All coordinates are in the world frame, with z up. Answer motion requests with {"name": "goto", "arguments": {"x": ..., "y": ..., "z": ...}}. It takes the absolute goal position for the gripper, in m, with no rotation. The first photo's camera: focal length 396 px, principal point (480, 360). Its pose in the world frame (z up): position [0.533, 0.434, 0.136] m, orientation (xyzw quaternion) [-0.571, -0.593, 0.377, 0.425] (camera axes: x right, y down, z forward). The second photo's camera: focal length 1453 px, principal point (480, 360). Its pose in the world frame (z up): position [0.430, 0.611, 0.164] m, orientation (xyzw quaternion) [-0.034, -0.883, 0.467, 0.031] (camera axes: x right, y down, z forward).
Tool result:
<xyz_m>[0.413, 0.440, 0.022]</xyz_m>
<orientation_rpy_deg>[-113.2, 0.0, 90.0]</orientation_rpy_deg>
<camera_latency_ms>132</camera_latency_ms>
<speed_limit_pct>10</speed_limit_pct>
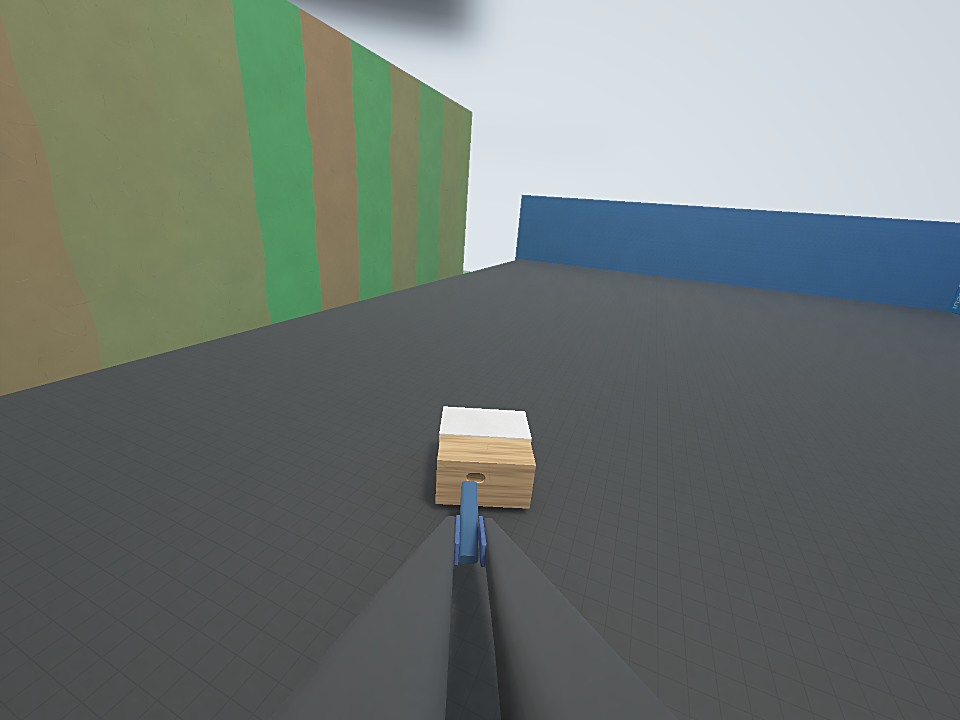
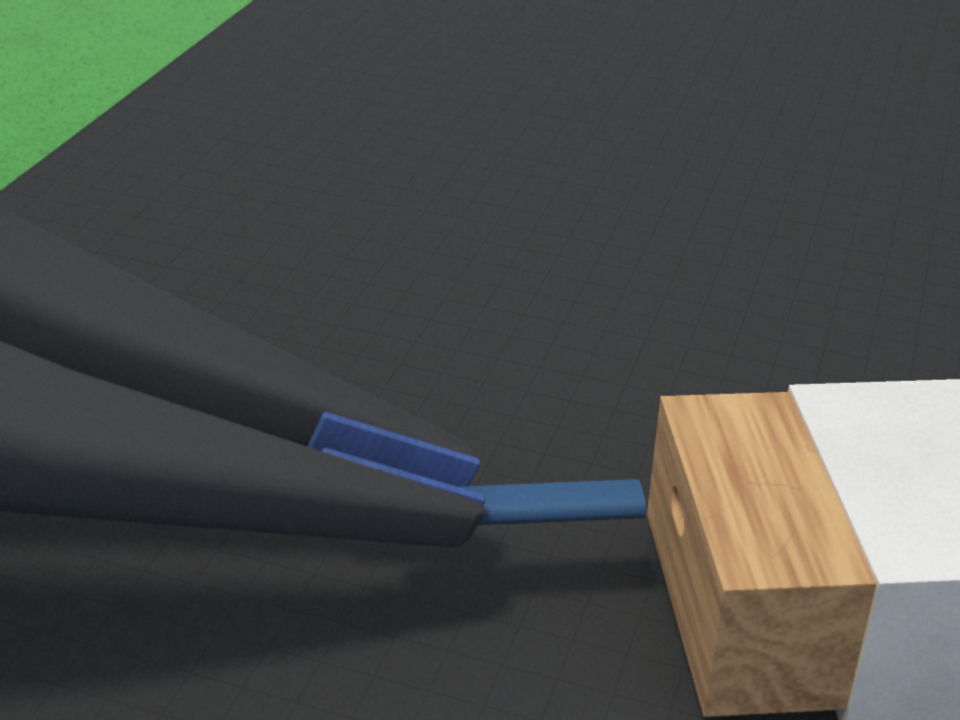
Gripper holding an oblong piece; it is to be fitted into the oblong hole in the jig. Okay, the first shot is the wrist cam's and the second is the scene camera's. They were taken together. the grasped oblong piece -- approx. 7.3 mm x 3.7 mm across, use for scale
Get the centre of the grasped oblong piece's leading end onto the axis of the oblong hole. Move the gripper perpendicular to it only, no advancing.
{"name": "goto", "arguments": {"x": 0.413, "y": 0.443, "z": 0.022}}

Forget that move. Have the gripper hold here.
{"name": "goto", "arguments": {"x": 0.413, "y": 0.440, "z": 0.022}}
